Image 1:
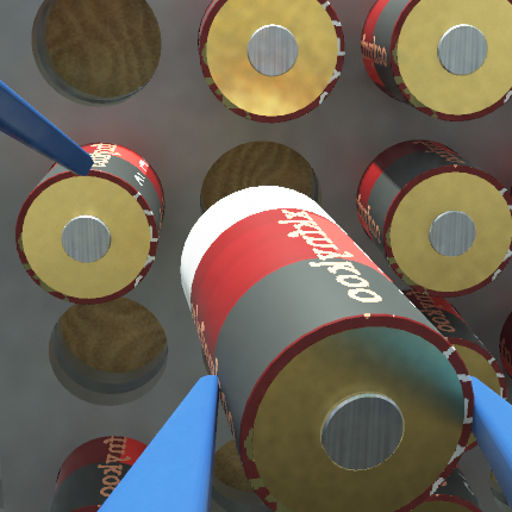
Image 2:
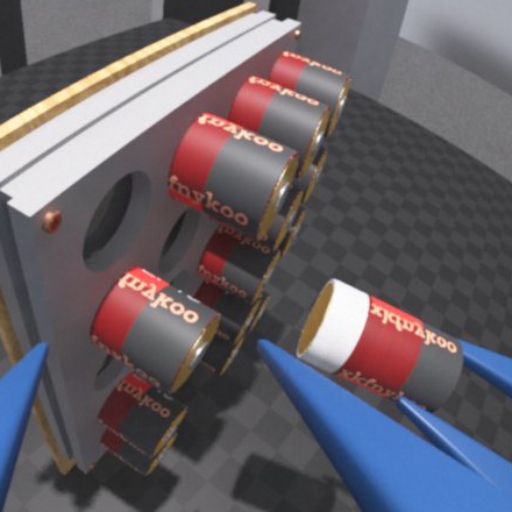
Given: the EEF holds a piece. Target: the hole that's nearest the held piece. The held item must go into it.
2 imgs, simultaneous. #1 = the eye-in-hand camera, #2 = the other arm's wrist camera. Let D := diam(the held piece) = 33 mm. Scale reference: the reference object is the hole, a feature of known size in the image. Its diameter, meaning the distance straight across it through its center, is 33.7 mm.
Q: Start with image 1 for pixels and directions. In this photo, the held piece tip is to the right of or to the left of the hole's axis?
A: Left
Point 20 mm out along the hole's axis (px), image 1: x=266, y=220
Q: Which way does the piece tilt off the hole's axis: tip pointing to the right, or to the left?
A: Left
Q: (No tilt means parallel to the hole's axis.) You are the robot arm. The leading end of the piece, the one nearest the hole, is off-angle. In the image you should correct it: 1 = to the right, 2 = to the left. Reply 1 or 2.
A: 1
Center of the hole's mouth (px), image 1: x=261, y=201
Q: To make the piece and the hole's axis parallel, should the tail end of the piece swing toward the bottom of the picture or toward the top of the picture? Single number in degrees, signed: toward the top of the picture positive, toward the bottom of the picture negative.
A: 4
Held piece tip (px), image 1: x=262, y=264
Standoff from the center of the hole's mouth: 64.9 mm
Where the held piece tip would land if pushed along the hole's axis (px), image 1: x=245, y=191
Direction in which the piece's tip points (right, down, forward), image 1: [-0.20, -0.28, 0.94]
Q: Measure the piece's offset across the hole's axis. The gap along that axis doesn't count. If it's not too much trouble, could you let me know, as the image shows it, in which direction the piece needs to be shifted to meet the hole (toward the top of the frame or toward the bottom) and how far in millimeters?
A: Toward the bottom of the frame, 2.8 mm
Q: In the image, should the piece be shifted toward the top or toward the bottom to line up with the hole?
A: Toward the bottom
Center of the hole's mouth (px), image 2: x=180, y=239
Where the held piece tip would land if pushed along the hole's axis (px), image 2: x=175, y=241
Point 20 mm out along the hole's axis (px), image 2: x=221, y=261
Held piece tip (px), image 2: x=315, y=318
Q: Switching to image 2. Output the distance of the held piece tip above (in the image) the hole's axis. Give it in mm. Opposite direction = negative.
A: -1.5
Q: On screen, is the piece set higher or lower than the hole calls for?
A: lower
